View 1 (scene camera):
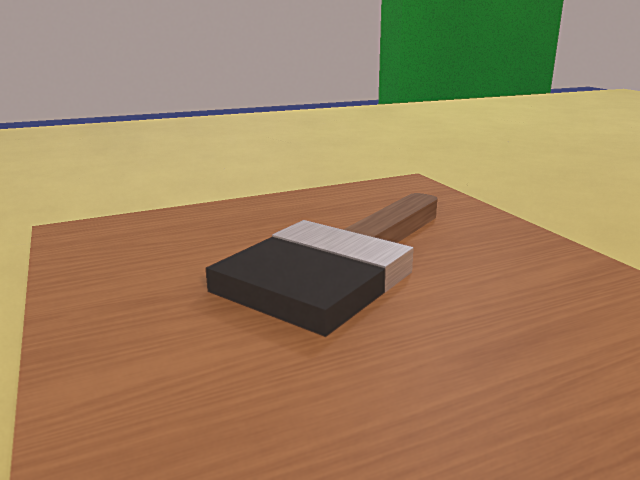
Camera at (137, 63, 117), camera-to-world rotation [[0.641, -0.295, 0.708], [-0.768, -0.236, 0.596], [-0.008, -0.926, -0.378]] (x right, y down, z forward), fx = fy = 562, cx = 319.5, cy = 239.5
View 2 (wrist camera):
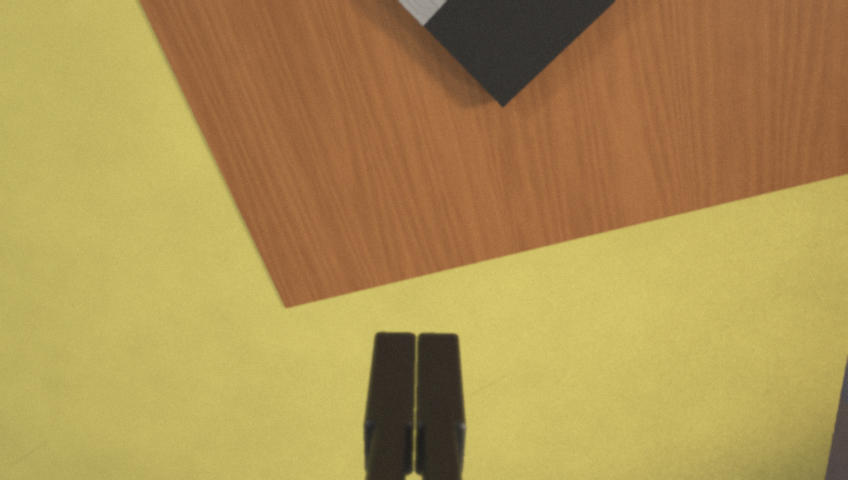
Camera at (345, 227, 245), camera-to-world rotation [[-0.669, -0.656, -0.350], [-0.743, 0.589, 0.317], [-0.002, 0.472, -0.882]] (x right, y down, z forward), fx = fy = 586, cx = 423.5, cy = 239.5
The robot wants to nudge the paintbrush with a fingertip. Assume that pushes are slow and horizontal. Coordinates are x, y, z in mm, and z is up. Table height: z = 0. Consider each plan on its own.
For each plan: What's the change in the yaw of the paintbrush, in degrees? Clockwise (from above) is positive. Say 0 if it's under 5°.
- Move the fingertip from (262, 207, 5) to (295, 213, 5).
0
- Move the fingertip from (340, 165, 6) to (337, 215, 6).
0
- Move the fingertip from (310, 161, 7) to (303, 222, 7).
29
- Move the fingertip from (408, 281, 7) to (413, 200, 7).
24
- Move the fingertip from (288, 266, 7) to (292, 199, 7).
-35
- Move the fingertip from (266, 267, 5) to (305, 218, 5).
-17
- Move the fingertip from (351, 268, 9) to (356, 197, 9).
39
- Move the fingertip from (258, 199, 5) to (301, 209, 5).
0
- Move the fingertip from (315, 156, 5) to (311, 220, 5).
26
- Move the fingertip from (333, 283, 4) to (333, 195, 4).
-30
